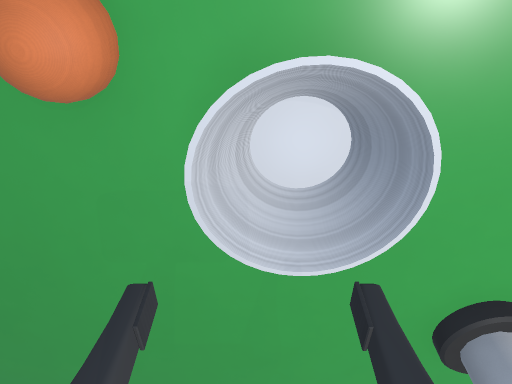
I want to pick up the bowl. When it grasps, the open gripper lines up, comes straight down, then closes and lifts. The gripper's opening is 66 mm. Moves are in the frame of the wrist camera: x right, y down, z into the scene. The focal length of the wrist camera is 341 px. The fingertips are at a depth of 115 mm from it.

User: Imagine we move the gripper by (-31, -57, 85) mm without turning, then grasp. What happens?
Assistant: It swings in the fingers, since they grip too far from its center of mass.
